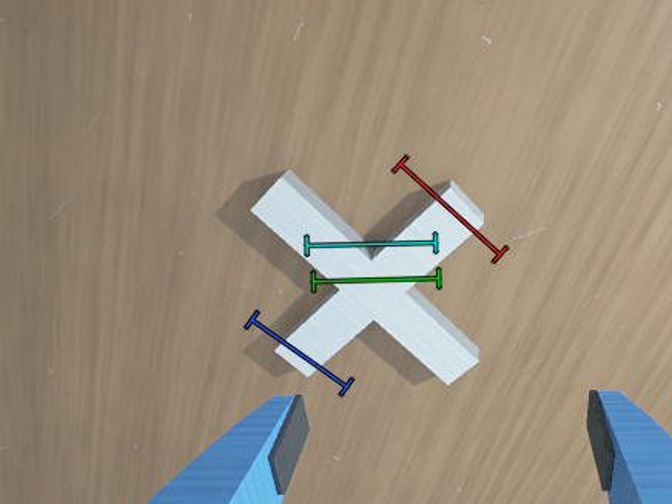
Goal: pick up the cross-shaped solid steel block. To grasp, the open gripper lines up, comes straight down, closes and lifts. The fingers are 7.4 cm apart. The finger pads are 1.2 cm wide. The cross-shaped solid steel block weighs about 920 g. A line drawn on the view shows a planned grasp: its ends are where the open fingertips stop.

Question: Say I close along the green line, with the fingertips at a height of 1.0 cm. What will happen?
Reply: It's held firmly, and lifts cleanly.
